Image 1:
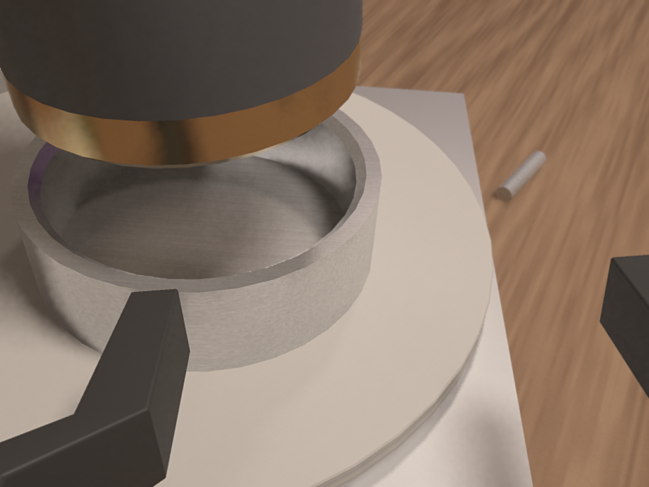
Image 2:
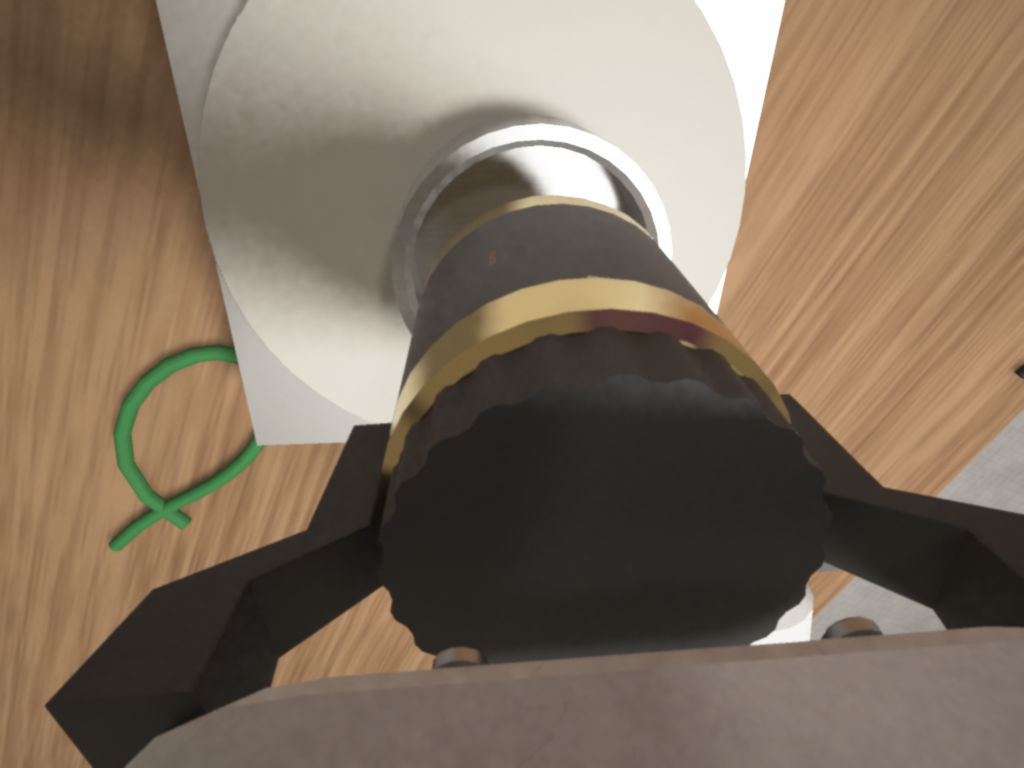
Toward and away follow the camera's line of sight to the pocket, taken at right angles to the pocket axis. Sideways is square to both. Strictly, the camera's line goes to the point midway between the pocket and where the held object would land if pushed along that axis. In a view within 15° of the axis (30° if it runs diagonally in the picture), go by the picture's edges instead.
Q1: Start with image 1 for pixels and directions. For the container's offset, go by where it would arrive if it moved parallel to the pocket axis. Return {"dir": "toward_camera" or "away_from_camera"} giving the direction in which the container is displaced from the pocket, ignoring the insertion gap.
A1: {"dir": "toward_camera"}
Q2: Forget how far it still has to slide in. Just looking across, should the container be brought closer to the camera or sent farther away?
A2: farther away
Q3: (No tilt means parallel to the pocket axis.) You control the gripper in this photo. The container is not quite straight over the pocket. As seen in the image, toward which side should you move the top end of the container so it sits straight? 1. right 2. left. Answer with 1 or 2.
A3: 1
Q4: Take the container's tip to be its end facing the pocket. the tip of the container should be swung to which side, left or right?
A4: left
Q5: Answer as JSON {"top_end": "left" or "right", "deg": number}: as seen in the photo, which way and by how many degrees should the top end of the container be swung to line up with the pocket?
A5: {"top_end": "right", "deg": 3}
